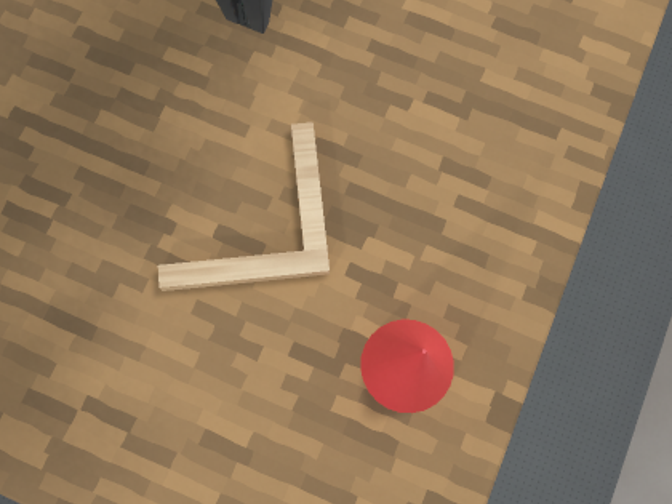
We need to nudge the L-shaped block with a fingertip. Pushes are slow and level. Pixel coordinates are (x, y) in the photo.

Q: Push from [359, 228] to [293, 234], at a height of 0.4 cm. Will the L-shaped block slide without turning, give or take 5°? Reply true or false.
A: true
